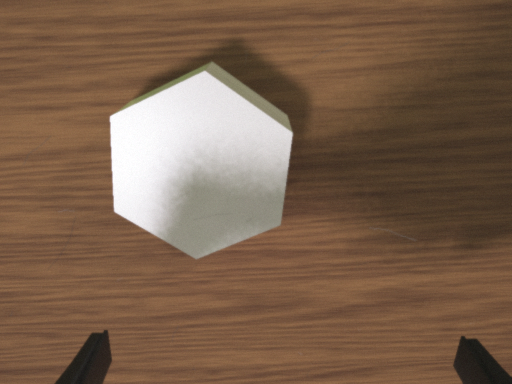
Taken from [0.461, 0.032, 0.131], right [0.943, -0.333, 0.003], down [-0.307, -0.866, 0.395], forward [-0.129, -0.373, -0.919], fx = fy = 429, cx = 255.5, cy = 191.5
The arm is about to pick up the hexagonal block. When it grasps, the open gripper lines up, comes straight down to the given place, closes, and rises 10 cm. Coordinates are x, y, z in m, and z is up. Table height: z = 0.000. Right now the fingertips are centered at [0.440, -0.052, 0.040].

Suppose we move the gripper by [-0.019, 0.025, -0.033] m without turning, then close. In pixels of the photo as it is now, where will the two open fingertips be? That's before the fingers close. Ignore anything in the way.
[53, 230] and [342, 236]

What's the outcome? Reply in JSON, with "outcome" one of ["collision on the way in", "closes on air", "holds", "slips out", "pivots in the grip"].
{"outcome": "slips out"}

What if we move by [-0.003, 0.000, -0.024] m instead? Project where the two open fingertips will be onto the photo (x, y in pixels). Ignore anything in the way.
[124, 294] and [416, 299]

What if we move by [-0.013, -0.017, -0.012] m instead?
[109, 367] and [406, 372]

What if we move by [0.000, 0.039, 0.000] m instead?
[34, 224] and [430, 232]
